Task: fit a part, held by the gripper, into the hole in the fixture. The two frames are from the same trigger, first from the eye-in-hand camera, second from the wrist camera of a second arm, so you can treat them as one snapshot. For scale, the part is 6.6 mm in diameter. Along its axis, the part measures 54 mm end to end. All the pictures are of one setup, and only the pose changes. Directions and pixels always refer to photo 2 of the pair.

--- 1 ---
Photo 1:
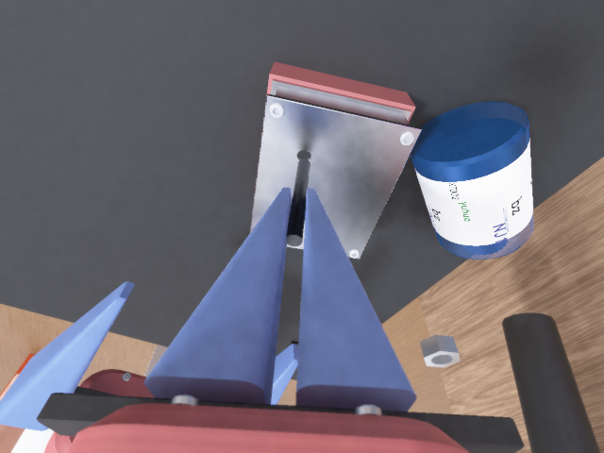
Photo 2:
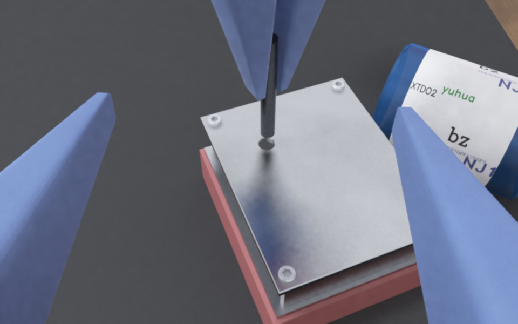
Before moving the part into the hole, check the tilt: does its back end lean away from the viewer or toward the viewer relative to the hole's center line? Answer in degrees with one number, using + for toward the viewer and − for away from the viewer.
3
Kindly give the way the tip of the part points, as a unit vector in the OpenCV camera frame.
[0.00, 0.58, 0.82]

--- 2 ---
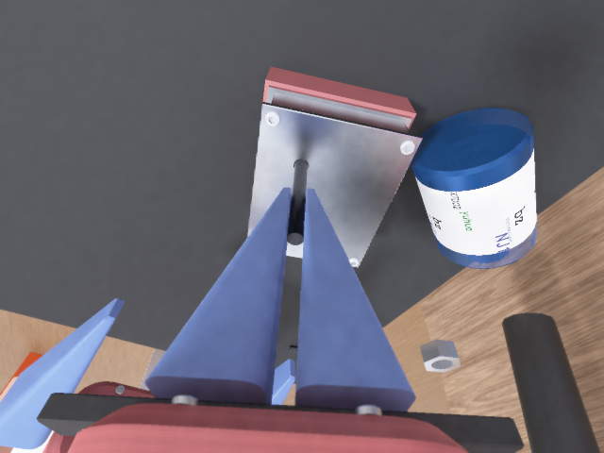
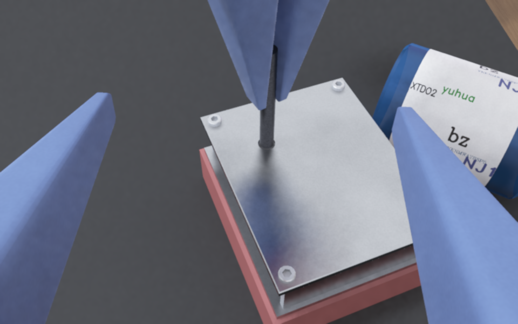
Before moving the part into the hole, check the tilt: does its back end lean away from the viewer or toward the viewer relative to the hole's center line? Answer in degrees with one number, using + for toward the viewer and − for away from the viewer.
0
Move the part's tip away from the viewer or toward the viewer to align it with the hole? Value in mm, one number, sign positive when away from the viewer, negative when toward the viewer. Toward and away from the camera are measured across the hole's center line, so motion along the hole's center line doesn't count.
0
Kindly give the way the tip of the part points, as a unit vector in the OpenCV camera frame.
[-0.01, 0.62, 0.79]

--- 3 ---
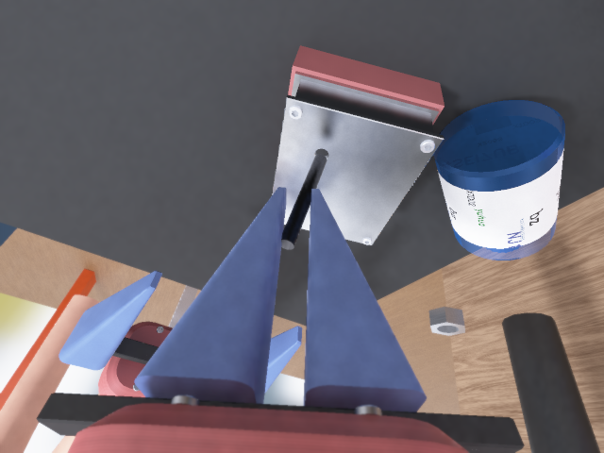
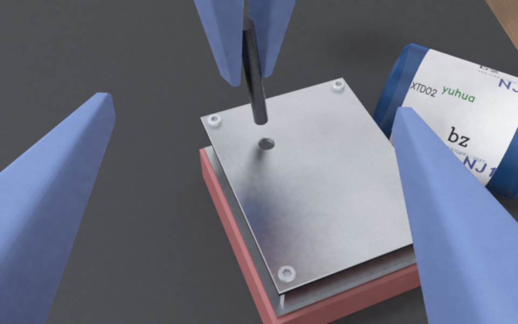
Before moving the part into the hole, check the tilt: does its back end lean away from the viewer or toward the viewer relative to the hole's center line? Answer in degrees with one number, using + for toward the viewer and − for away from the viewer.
4
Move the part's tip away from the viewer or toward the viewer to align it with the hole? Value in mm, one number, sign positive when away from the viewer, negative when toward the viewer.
-5
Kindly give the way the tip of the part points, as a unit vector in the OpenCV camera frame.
[0.11, 0.57, 0.82]

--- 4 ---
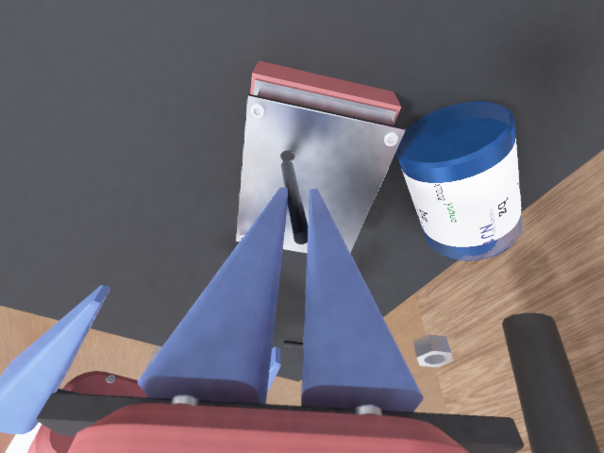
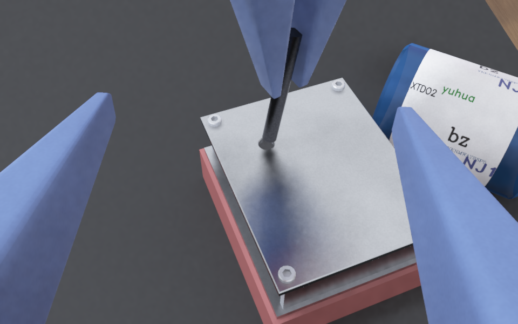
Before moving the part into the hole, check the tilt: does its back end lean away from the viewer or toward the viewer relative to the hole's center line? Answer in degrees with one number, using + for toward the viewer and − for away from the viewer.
-6
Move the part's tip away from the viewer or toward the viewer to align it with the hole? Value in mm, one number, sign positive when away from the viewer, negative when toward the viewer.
1
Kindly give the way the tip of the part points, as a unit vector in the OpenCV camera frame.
[-0.16, 0.69, 0.71]
